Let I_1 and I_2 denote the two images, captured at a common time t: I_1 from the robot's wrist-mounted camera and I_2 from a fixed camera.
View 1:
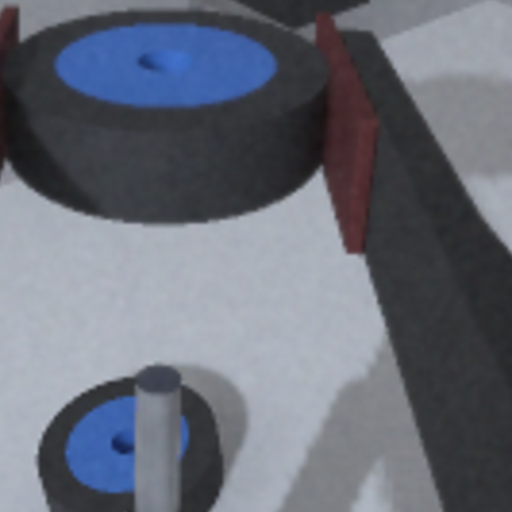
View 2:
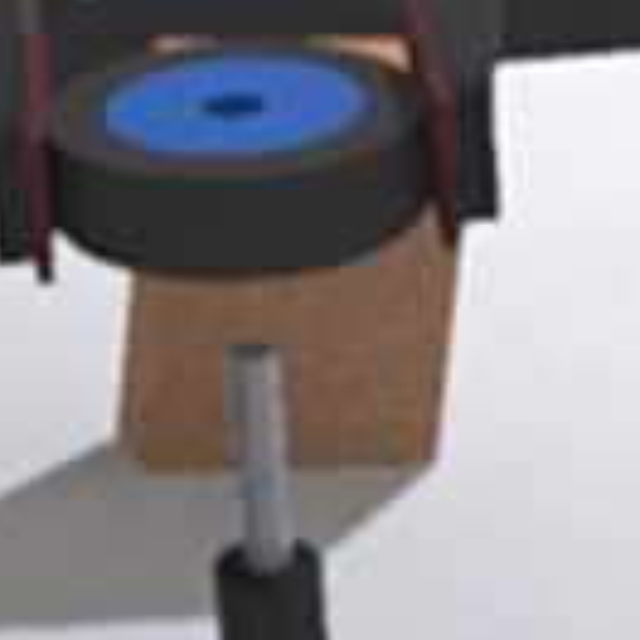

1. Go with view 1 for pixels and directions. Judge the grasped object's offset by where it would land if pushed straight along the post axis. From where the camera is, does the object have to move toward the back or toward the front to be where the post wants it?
front

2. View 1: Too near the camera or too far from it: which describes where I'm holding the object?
Too far from it.
